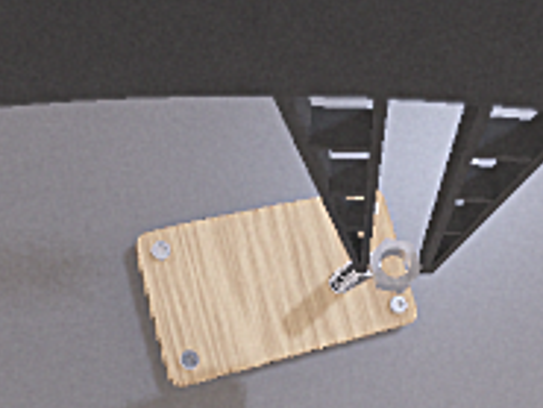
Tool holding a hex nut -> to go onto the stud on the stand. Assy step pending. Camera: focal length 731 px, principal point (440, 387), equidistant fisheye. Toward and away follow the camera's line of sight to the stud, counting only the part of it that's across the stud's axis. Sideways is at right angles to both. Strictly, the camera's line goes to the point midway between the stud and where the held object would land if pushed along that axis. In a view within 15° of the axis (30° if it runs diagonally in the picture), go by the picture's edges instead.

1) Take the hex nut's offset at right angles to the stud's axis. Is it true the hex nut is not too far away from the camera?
Yes
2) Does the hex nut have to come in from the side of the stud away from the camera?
No
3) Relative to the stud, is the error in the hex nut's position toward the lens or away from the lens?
Toward the lens
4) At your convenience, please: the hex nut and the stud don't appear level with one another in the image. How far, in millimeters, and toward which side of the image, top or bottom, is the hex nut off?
Toward the bottom, 4 mm
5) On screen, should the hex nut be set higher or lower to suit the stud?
higher
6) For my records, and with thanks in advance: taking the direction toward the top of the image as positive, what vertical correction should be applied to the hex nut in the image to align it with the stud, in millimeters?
+4 mm
